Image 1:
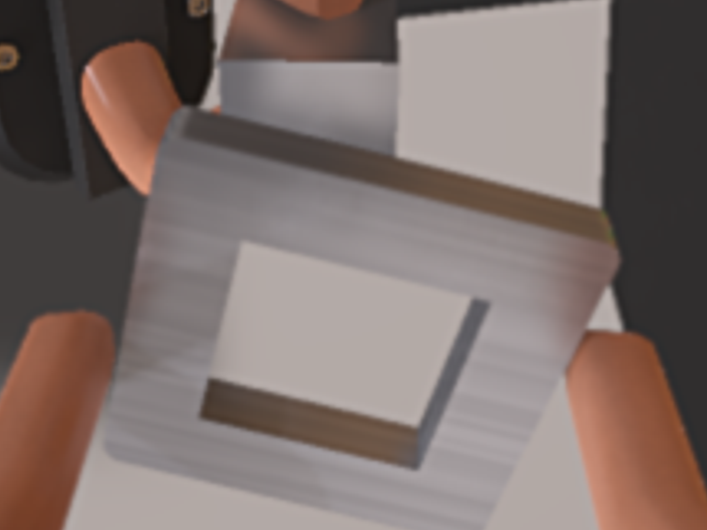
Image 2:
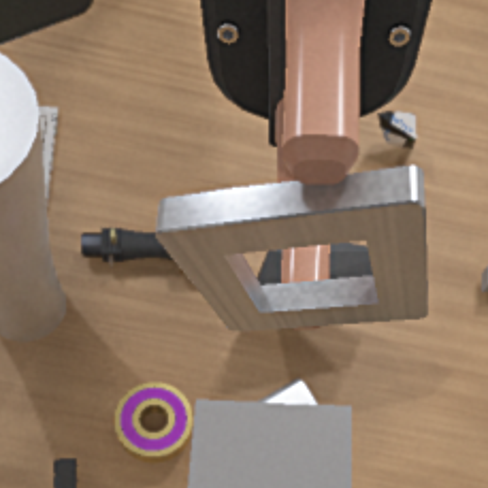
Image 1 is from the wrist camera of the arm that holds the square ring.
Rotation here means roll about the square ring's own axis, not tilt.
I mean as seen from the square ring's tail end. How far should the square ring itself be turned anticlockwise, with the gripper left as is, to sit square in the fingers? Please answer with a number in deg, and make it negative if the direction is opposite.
14
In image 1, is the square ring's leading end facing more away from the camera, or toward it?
away
